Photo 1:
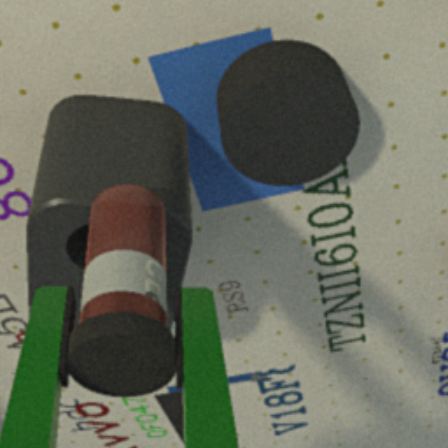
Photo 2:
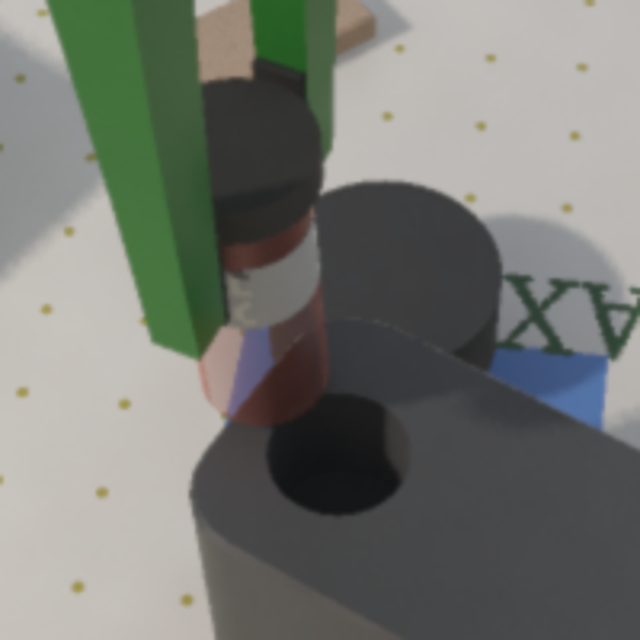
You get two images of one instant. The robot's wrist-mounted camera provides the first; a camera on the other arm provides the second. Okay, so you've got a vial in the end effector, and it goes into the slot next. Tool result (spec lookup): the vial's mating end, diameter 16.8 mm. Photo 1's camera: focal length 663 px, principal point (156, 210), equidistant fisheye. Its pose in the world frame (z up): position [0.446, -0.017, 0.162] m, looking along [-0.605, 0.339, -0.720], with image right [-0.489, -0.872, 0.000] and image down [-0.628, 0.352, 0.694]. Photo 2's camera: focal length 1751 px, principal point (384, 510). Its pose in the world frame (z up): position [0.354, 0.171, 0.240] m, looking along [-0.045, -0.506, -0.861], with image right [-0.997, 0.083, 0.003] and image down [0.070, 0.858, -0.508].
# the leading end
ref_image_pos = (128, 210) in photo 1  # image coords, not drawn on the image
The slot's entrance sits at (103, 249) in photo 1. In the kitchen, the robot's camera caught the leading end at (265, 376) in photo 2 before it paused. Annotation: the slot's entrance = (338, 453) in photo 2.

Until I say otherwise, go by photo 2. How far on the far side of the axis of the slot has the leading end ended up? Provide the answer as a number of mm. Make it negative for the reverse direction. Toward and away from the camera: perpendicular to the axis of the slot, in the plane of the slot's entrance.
12
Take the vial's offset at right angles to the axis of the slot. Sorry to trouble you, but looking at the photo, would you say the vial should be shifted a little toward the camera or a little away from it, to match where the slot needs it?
toward
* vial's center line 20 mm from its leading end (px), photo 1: (125, 274)
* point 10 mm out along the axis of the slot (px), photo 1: (101, 280)
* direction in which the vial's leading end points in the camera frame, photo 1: [0.00, -0.67, 0.75]
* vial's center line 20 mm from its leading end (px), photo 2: (250, 279)
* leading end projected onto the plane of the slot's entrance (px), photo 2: (265, 378)
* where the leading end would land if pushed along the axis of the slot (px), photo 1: (128, 208)
